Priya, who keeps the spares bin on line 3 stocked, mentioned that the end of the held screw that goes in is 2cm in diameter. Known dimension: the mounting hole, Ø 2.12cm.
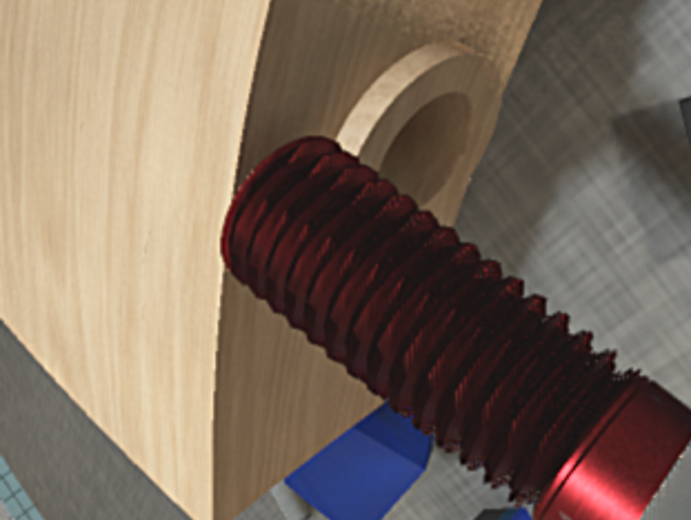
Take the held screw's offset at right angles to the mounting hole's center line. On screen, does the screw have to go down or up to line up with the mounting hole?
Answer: Up
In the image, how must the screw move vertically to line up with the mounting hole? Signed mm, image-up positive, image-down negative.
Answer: +16 mm
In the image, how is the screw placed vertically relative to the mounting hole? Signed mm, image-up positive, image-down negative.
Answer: -16 mm
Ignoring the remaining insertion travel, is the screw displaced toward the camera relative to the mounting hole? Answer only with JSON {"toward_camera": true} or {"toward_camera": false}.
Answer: {"toward_camera": true}
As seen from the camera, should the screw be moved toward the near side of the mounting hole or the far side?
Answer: far
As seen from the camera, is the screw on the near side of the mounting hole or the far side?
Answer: near
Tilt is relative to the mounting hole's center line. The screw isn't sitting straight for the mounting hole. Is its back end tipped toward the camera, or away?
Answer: Away
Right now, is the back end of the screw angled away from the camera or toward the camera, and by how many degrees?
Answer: Away from the camera, 2 degrees
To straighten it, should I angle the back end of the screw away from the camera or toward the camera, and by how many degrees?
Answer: Toward the camera, 2 degrees
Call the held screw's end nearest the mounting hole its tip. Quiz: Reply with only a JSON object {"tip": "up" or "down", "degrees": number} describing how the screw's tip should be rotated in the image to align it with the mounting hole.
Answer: {"tip": "down", "degrees": 2}
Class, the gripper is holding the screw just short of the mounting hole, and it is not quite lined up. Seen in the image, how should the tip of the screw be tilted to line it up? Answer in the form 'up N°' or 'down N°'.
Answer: down 2°
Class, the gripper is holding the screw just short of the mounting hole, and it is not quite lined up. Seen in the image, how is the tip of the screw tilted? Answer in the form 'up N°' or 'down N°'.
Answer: up 2°
